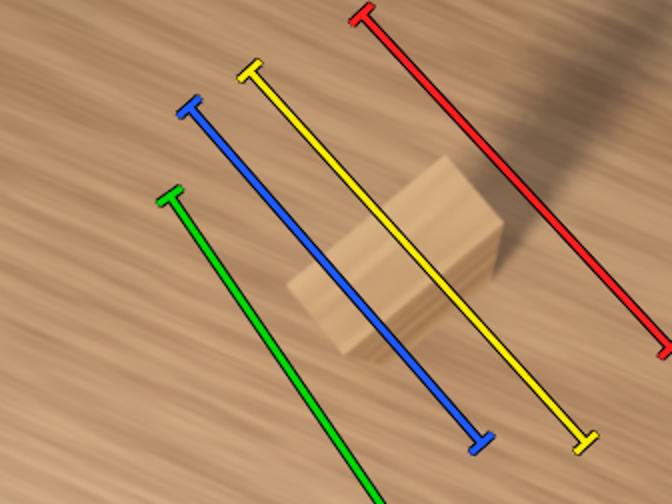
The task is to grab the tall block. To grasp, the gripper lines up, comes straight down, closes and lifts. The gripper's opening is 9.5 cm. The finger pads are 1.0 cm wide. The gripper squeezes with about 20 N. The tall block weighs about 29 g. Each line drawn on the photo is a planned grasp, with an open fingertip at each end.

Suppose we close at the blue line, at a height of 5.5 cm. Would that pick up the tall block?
Yes
